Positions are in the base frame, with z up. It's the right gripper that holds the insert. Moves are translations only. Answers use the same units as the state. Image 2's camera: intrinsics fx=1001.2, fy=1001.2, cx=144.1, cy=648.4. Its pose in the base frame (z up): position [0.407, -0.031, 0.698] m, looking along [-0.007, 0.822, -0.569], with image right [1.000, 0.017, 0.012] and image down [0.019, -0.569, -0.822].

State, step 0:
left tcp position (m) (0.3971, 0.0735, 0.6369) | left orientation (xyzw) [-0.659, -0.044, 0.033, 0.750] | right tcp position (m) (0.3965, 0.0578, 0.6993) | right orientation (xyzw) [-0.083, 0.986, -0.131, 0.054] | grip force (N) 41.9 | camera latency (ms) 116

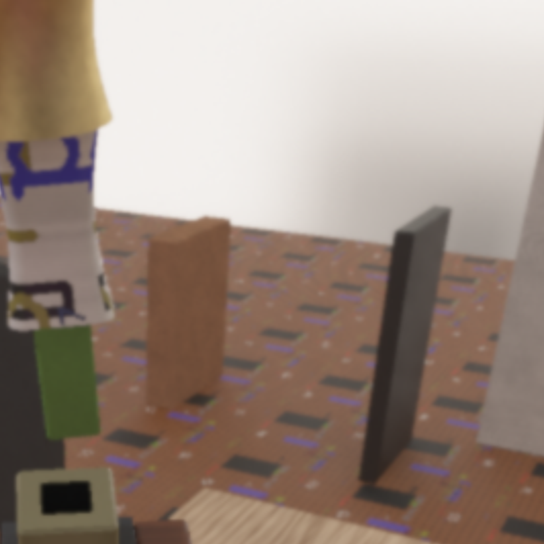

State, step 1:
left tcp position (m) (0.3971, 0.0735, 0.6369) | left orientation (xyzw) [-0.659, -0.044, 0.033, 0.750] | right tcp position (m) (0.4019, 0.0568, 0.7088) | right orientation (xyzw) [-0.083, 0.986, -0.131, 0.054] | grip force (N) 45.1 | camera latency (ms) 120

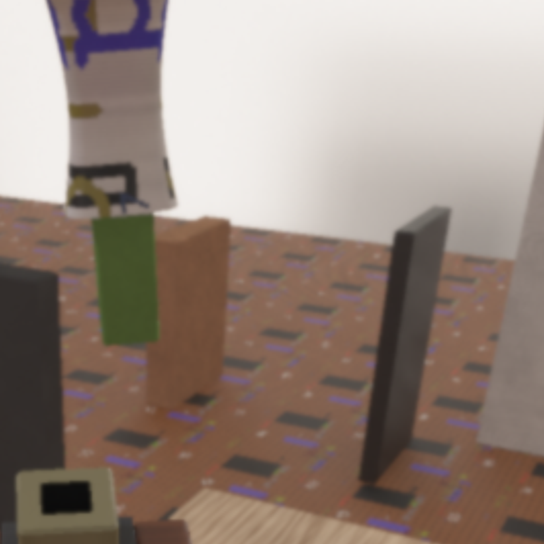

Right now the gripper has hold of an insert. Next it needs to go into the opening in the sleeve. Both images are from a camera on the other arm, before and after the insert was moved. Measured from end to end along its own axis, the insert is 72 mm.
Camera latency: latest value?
120 ms
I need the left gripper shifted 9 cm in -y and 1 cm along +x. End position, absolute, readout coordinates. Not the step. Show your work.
Now at (0.3971, 0.0735, 0.6369)
Move by (0.0100, -0.0900, 0.0000)
x: 0.3971 + 0.0100 = 0.4071
y: 0.0735 - 0.0900 = -0.0165
z: 0.6369 + 0.0000 = 0.6369
Final answer: (0.4071, -0.0165, 0.6369)
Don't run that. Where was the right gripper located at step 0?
(0.3965, 0.0578, 0.6993)
